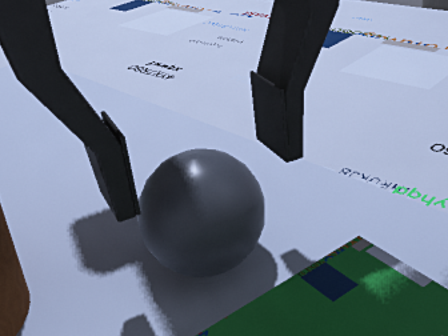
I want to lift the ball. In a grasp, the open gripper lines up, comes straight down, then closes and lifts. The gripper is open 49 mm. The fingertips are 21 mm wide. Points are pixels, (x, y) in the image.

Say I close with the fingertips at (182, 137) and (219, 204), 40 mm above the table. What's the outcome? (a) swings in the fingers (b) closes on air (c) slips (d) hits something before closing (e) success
c
